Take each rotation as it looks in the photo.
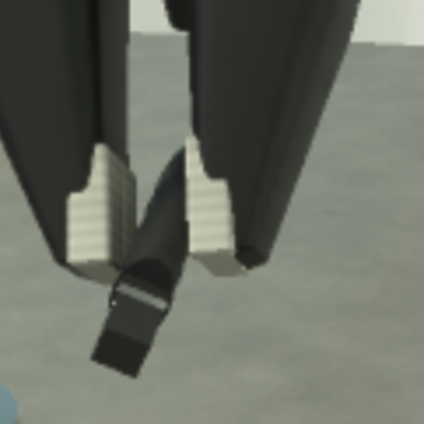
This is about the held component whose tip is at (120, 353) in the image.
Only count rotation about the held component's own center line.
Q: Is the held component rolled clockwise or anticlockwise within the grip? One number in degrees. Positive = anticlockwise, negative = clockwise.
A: -30
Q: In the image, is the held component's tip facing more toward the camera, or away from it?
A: Toward
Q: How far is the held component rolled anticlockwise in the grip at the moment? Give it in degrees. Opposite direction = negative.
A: -30
